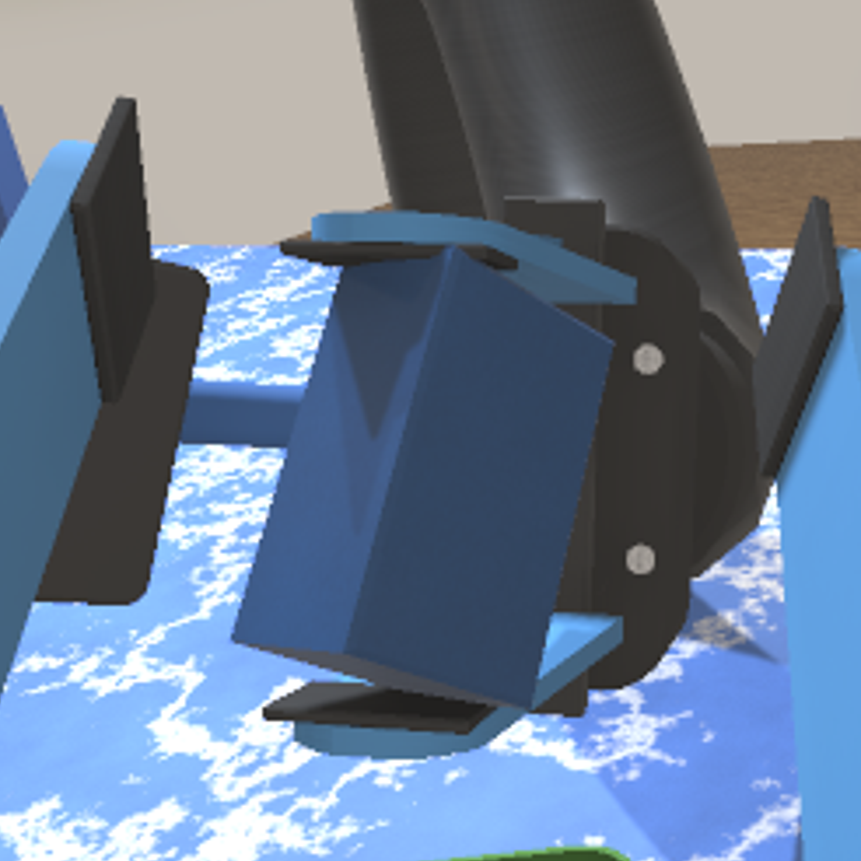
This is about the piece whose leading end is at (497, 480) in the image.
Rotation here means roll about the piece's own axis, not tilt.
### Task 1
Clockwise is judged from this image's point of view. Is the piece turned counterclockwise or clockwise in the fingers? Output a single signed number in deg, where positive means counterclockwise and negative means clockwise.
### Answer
-20.0
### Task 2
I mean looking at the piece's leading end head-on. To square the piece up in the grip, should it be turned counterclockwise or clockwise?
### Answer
counterclockwise
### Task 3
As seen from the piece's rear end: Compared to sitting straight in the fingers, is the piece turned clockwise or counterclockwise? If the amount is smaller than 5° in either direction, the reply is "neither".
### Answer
counterclockwise
